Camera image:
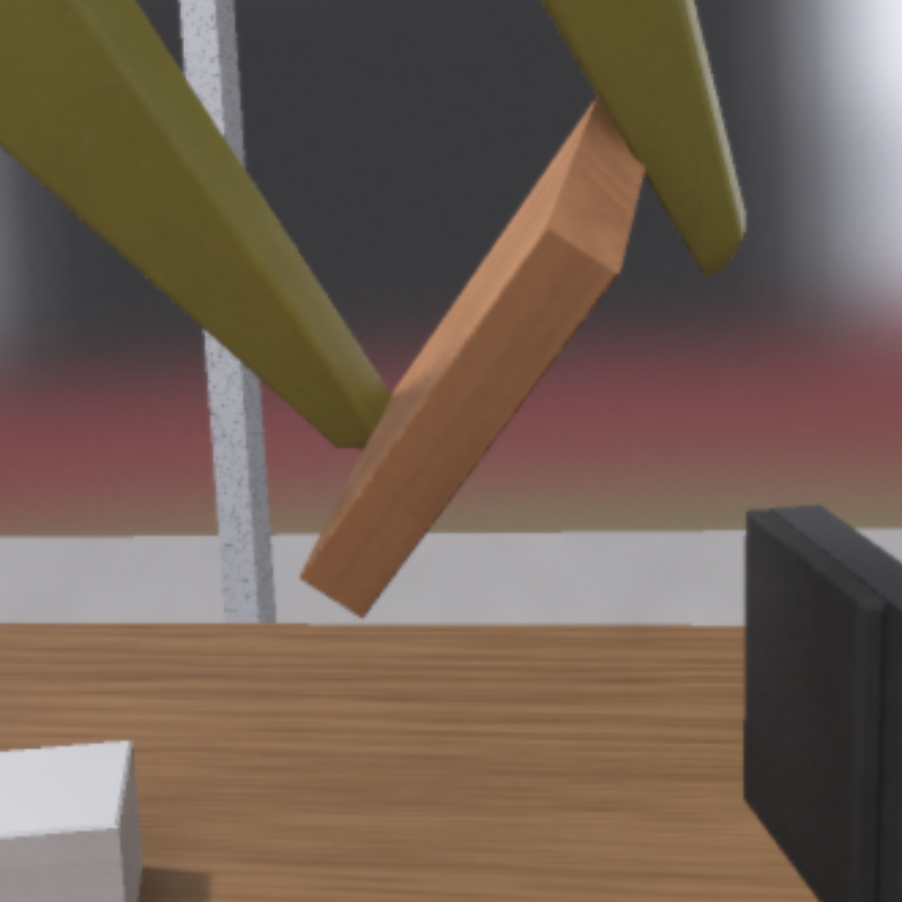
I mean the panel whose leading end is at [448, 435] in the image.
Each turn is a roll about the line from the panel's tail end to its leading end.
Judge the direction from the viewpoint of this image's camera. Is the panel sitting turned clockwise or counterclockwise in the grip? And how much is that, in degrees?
26° counterclockwise
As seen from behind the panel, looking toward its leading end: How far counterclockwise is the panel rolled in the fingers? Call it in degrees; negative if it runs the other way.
-26
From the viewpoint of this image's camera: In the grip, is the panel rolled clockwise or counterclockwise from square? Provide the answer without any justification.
Counterclockwise
